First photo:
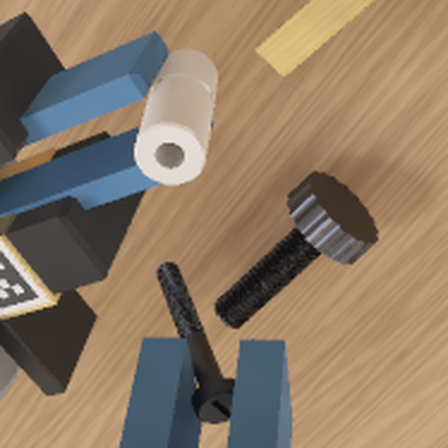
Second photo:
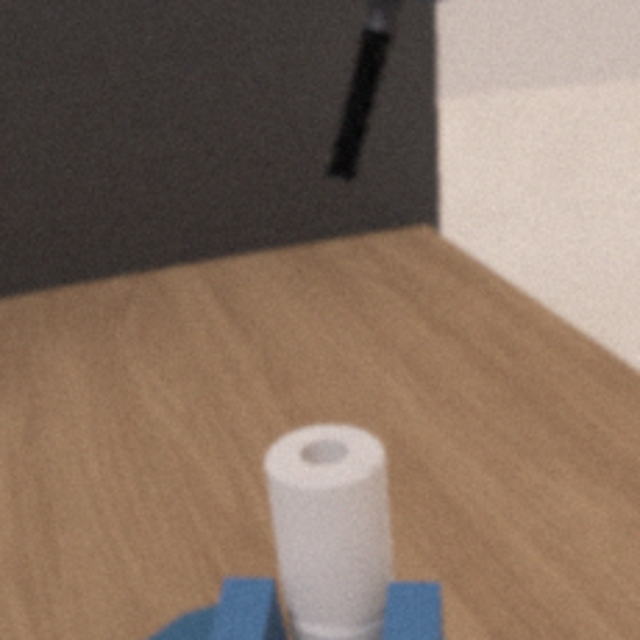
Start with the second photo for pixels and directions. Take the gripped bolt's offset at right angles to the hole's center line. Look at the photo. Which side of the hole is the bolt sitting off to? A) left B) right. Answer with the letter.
B
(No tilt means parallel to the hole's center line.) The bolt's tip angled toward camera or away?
toward
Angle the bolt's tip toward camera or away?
away
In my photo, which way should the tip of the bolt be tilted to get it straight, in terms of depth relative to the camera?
Away from the camera
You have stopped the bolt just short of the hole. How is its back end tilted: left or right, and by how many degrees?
Right, 17.7°
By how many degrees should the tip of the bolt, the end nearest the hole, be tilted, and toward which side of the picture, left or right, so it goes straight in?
17.7° to the right
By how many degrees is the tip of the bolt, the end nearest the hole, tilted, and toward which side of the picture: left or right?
17.7° to the left
